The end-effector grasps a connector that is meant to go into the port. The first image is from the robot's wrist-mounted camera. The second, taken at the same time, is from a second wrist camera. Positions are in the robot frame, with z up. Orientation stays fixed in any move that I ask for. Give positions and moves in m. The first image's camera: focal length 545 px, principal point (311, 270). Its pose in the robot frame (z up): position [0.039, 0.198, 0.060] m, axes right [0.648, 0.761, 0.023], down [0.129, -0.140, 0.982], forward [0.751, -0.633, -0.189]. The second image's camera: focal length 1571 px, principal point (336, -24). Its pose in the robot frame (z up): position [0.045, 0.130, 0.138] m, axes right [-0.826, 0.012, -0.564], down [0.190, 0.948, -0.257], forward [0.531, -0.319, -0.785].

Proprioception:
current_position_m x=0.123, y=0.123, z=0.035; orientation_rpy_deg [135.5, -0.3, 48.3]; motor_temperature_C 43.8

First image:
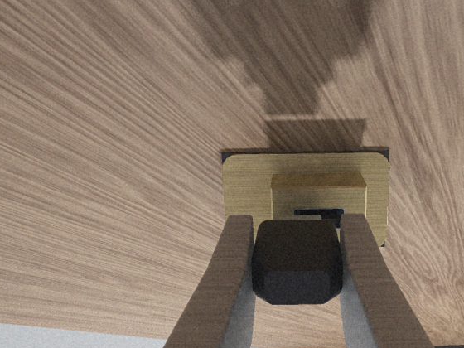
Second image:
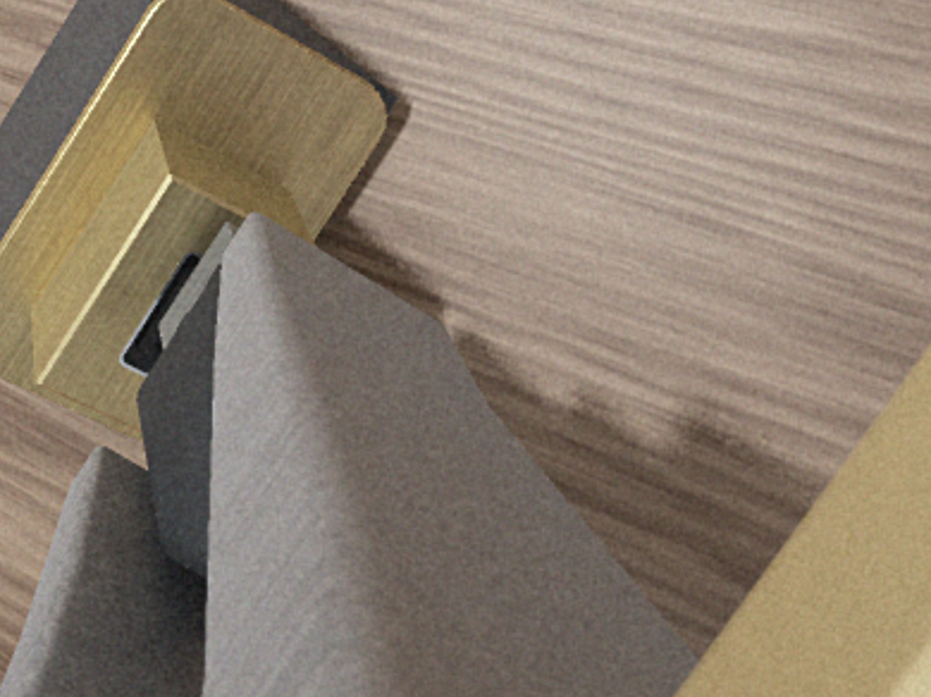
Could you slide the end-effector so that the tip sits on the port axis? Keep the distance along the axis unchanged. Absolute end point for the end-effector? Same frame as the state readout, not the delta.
x=0.127, y=0.127, z=0.035
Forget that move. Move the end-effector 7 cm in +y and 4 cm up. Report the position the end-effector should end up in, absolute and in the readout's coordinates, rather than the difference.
x=0.123, y=0.193, z=0.075
